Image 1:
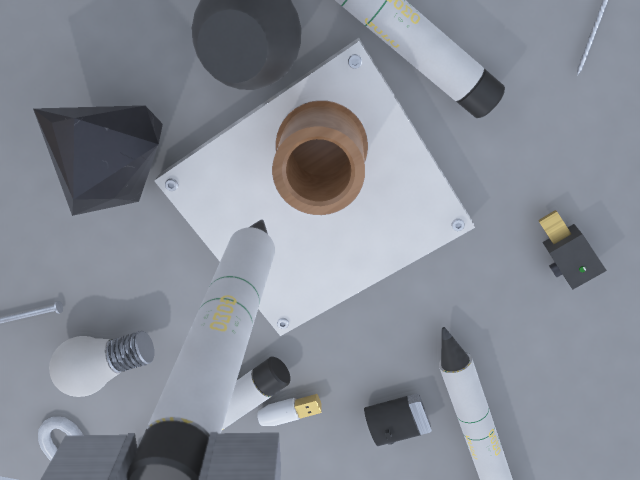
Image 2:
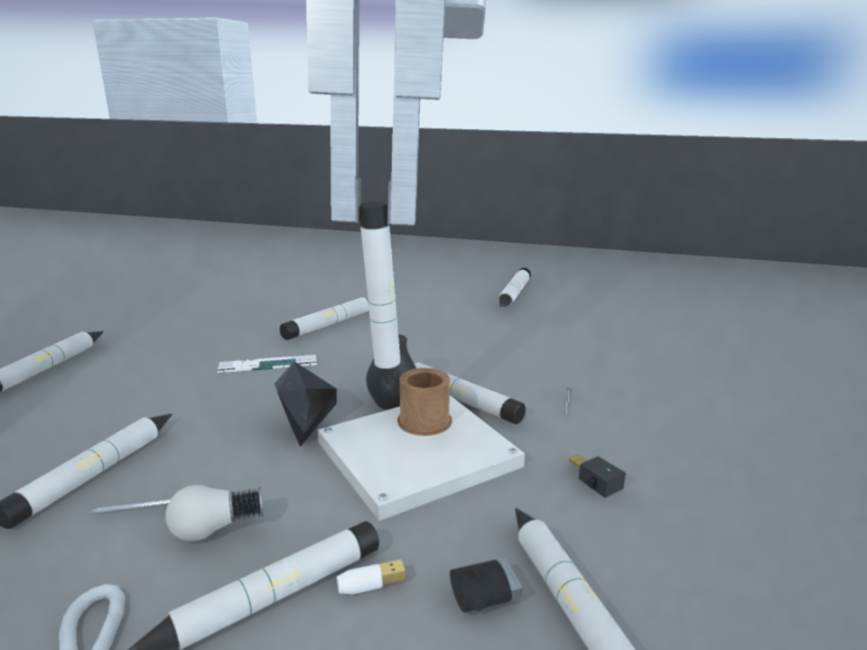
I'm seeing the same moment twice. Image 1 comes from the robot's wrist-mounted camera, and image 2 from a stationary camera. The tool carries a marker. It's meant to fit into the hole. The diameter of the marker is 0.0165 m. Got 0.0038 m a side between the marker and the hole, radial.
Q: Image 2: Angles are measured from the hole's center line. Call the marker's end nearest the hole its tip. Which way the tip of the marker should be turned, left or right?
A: It should be turned to the left.
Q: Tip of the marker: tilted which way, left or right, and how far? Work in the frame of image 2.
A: 3° to the right
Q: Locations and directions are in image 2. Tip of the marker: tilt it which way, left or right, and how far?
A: 3° to the left
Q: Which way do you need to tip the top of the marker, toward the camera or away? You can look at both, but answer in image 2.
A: away
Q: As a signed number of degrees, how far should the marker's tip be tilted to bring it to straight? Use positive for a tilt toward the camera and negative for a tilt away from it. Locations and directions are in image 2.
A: +4°
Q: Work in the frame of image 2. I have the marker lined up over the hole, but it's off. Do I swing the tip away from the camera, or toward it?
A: Toward the camera.
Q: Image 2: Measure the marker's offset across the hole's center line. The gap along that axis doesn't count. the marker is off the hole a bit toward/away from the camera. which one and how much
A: toward, 17.3 mm
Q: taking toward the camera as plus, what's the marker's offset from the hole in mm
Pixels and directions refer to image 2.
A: +17.3 mm
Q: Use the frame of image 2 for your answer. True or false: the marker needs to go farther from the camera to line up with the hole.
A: True
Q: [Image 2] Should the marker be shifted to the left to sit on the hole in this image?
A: No
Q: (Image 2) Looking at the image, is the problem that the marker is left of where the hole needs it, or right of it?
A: It's left of it.
